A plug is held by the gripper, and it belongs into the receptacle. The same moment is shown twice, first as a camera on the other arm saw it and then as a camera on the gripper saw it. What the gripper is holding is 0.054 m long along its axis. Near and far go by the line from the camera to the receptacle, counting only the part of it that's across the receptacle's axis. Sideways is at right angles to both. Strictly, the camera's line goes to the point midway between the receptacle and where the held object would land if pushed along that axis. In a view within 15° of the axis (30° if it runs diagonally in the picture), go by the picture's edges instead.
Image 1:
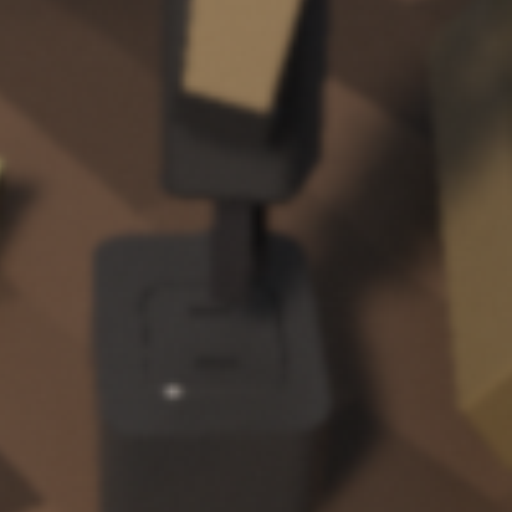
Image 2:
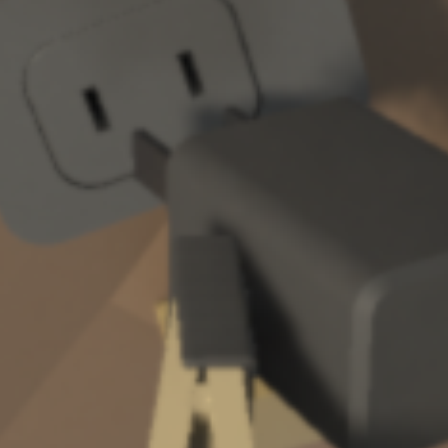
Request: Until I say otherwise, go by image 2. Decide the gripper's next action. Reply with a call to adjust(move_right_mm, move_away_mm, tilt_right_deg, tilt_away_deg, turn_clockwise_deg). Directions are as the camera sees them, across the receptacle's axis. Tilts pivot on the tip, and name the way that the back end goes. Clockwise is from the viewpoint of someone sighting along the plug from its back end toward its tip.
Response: adjust(-2.3, -3.9, -19, -1, -18)
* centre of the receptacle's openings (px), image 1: (213,336)
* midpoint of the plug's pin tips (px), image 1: (238,289)
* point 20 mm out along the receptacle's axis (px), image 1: (219,236)
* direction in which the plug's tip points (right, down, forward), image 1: [0.03, 0.86, 0.51]
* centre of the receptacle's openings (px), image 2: (143,92)
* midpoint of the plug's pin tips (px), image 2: (182,140)
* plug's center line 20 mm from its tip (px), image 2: (271,205)
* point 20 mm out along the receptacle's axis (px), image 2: (175,175)
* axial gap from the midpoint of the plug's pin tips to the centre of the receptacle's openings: 7.6 mm
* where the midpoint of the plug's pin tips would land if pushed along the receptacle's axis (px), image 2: (170,109)
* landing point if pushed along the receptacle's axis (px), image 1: (235,326)
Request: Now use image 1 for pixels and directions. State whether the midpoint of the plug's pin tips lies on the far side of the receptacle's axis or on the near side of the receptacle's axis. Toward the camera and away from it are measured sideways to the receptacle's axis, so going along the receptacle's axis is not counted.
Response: far side
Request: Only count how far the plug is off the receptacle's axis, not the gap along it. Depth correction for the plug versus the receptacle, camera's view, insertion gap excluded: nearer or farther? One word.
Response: nearer
